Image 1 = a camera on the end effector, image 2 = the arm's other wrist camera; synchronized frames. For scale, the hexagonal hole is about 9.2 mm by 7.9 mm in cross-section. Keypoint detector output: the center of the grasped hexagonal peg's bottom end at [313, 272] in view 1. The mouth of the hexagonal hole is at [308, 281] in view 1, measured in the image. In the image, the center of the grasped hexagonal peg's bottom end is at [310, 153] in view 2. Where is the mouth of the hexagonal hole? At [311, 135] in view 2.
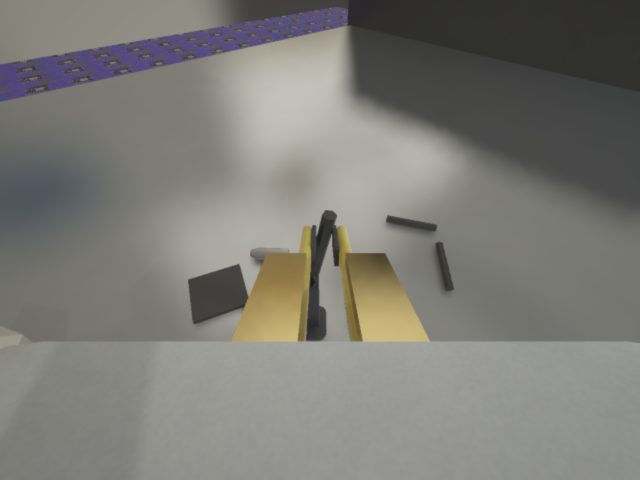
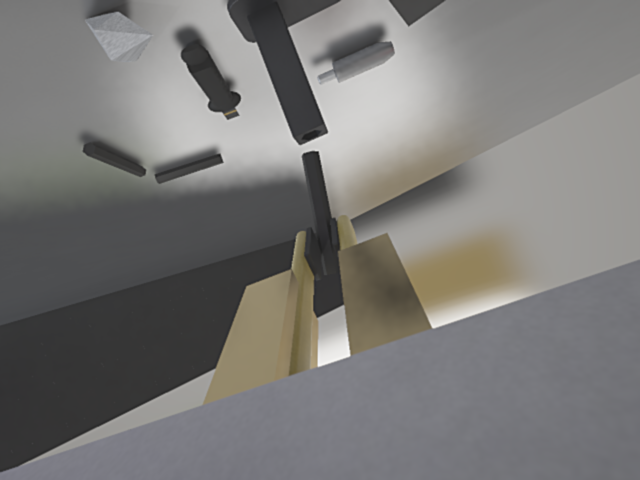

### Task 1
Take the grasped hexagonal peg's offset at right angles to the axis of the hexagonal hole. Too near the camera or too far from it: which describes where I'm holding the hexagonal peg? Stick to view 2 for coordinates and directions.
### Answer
Too far from it.
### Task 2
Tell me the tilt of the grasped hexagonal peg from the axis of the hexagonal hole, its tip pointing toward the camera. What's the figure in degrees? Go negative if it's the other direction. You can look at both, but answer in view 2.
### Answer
1
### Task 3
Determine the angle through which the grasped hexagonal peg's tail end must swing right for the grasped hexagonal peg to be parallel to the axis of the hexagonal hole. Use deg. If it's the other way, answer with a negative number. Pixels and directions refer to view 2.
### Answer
10
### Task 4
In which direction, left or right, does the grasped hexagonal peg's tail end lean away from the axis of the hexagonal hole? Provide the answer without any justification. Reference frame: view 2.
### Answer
left
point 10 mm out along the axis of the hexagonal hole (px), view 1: [307, 272]
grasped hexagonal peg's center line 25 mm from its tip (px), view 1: [320, 247]
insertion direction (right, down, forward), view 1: [0.00, 0.67, 0.75]
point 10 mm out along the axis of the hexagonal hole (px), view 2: [320, 157]
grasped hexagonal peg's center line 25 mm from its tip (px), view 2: [321, 211]
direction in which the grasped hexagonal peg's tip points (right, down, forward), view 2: [-0.19, -0.98, 0.05]
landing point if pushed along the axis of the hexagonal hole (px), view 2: [305, 140]
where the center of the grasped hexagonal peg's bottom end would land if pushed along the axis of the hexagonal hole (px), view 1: [313, 277]
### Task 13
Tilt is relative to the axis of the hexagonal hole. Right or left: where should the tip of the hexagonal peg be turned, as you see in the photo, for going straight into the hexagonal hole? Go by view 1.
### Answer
right
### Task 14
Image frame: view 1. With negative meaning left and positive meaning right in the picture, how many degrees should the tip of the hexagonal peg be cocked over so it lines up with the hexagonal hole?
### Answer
10°
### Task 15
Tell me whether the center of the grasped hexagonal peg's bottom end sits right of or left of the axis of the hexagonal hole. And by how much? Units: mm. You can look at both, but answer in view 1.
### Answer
3.7 mm right
